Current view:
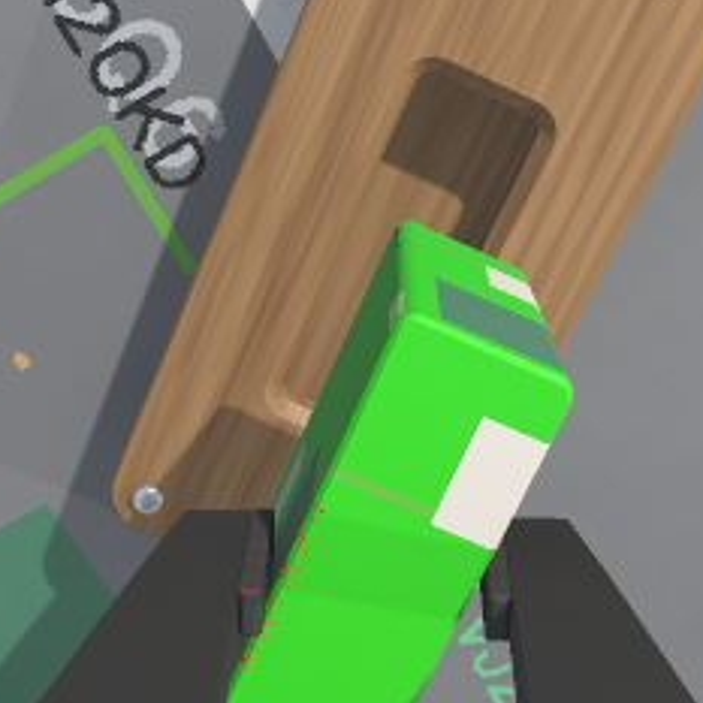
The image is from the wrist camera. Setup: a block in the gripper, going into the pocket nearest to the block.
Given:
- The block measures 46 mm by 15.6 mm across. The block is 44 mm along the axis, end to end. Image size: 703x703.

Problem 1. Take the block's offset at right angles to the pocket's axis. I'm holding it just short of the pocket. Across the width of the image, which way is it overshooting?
To the left.

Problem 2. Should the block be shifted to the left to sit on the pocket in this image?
No

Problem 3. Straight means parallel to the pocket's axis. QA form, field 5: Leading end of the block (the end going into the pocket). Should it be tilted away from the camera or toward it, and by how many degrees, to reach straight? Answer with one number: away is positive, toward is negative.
-4.9°

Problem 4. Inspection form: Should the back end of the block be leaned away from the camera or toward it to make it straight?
The back end should be leaned 4.9° away from the camera.

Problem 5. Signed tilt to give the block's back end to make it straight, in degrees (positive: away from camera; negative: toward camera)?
+4.9°

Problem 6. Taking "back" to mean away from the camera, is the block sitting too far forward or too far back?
too far back

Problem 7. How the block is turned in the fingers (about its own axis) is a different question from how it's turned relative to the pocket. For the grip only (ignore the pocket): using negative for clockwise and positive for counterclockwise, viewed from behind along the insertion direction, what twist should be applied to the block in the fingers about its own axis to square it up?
22.7°
